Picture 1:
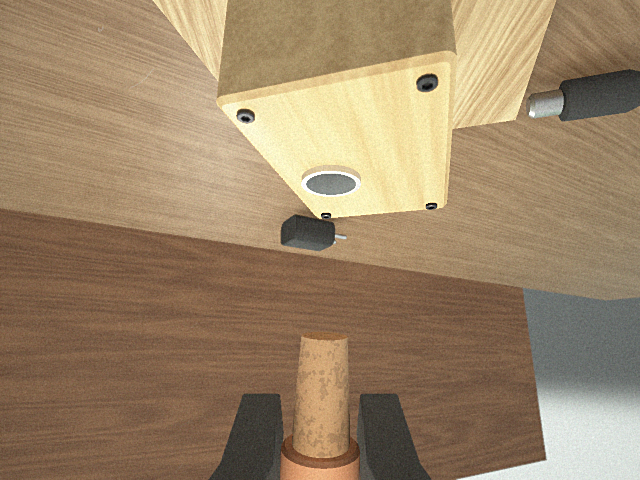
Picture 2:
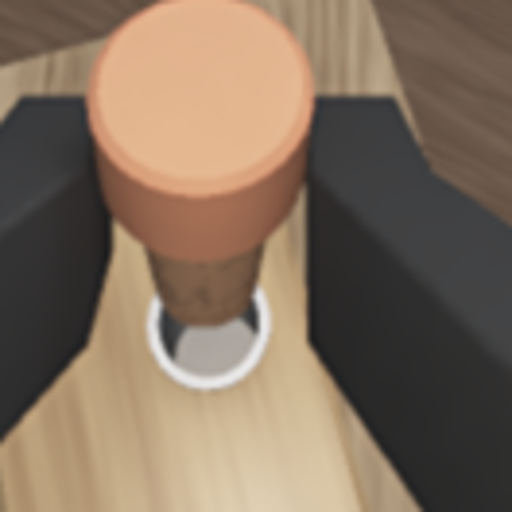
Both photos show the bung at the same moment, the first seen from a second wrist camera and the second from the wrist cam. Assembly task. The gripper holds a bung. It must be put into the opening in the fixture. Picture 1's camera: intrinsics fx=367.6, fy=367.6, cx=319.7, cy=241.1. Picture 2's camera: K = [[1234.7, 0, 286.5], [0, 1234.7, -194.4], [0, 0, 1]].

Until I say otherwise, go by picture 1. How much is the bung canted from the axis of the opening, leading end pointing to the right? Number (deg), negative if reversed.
1.4

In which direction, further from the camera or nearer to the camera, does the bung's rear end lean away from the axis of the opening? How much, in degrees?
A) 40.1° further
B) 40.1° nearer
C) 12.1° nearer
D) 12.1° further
D

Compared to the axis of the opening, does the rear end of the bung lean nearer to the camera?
no
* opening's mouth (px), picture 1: (331, 184)
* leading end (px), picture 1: (324, 335)
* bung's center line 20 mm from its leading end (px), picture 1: (321, 413)
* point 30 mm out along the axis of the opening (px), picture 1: (330, 282)
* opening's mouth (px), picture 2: (208, 322)
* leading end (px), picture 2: (206, 275)
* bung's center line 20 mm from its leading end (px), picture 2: (204, 198)
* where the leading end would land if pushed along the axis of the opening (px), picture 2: (218, 331)
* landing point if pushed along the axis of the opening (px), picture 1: (326, 182)

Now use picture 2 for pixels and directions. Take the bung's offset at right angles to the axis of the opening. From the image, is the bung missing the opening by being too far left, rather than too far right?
No

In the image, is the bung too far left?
No

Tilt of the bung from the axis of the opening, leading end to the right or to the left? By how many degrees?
1.2° left

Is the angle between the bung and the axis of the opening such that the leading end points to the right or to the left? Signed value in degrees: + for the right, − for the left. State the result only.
-1.2
